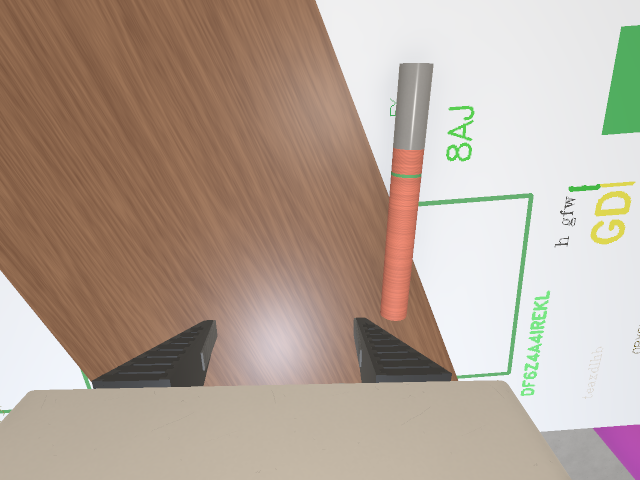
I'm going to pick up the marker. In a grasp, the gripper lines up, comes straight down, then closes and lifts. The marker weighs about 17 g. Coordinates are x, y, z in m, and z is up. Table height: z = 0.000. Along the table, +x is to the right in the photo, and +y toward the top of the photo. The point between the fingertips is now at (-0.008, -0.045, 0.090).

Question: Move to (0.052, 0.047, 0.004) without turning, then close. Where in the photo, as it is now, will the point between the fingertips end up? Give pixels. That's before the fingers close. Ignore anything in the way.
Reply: (411, 67)

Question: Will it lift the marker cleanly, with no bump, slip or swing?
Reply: Yes
